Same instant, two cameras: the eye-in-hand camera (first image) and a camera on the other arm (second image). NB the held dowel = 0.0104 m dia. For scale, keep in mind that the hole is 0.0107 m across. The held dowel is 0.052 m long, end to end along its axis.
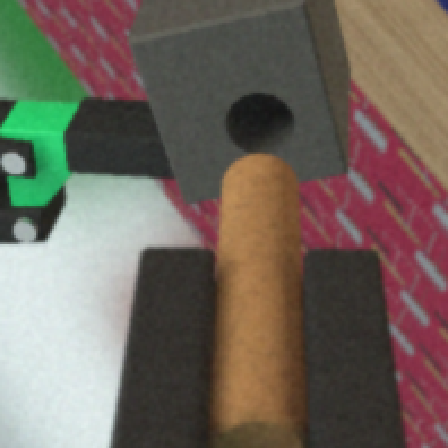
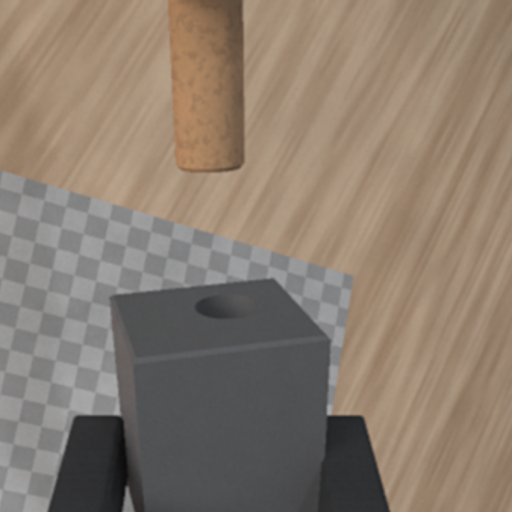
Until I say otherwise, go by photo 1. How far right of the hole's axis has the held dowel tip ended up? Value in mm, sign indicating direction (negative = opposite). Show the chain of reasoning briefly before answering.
Tip at (260, 184), hole at (260, 124)
Gap along the axis ≈ 21.5 mm
Pushed straight in, it lands at (269, 111)
Its miss has a component of 7.9 px right
Scale that way ≈ 6.56 px/mm
Offset = 7.9 / 6.56 = 1.2 mm
=> 1.2

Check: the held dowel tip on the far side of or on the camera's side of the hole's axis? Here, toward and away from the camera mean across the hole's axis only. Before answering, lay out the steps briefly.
Photo 1: tip at (260, 184), hole at (260, 124)
Photo 2: tip at (210, 168), hole at (227, 306)
Let g be the gap along the axis, d the offset away from photo 1's camera, and s the offset to the right in photo 1
s ≈ 1.2 mm
In photo 1 it looks 8.1 mm out along the axis: 0.48 g + 0.88 d - 0.01 s = 8.1
In photo 2 it looks 20.5 mm out along the axis: 0.93 g - 0.05 d + 0.37 s = 20.5
Solving: g = 21.4 mm, d = -2.5 mm
=> camera's side

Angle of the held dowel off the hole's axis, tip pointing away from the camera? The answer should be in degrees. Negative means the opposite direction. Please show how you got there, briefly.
If it were straight, the held dowel would be seen about 31° from end-on
It's seen about 31° from end-on
Its tail end leans 31 - 31 = 0°
=> 0

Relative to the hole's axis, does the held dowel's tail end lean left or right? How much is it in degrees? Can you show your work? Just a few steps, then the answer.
Tip at (260, 184)
50 mm back along its center line: (258, 438)
If it were straight, that would be at (227, 440)
The difference has a component of 30.6 px right
At about 9.86 px/mm, that's 30.6 / 9.86 = 3.1 mm
Its tail end leans asin(3.1 / 50) = 4° that way, so its tip points left
=> right, 4°
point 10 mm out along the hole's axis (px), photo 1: (255, 157)
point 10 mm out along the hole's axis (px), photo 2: (226, 246)
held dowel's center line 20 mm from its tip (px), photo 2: (206, 18)
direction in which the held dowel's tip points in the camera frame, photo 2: [0.03, 0.90, 0.44]
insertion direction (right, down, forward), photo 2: [0.02, 0.87, 0.50]
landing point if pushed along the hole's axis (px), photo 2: (213, 303)
